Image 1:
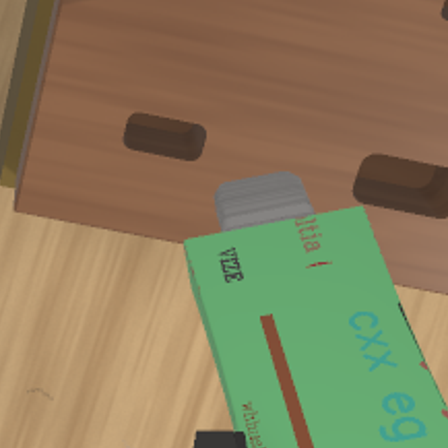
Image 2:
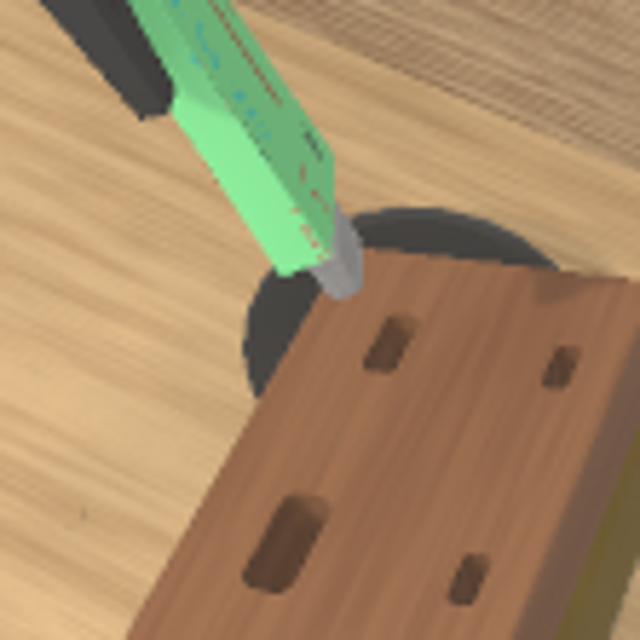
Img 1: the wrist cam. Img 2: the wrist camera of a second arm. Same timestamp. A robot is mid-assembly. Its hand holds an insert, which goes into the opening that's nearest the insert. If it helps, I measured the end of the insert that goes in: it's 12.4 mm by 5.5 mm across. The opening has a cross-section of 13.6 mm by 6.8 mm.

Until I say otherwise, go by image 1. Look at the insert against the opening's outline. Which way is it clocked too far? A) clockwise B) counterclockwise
B
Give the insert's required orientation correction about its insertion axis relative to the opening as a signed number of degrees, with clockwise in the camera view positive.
24°
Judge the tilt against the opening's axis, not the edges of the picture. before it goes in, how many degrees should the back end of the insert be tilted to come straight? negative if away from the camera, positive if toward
+11°
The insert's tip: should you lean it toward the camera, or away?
away
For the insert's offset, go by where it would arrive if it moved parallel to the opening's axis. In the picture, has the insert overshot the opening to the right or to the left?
It has overshot to the right.
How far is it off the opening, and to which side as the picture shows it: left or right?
10.5 mm to the right
